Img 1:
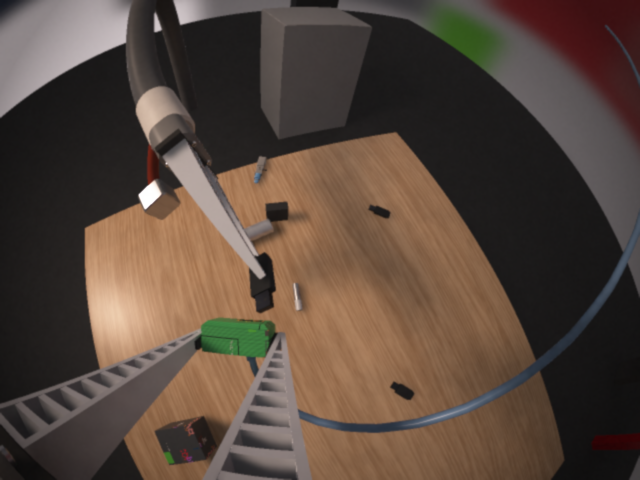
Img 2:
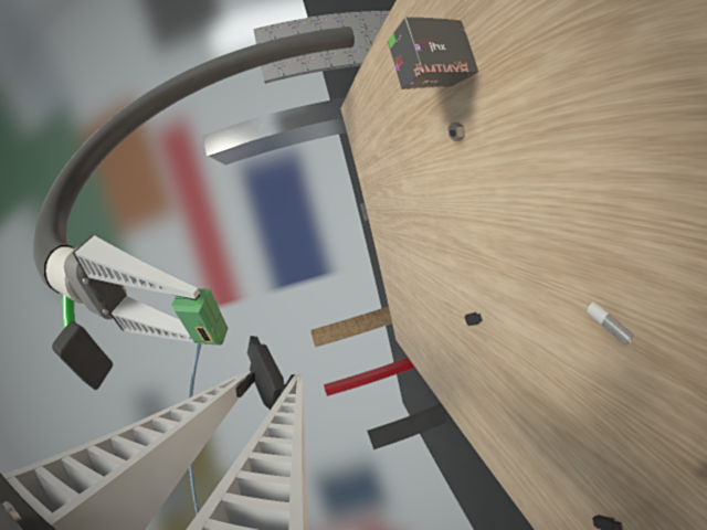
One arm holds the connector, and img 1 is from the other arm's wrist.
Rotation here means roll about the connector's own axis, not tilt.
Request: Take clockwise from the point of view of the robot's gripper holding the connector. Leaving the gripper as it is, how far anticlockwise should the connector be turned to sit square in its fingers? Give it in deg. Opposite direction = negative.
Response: 22

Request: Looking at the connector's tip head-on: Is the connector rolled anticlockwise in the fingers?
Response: Yes

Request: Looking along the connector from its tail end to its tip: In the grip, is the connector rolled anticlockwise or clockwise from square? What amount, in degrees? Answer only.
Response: Clockwise, 22°

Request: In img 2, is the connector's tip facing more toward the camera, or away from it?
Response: Away

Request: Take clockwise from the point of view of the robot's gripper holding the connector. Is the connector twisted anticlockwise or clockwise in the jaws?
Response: Clockwise
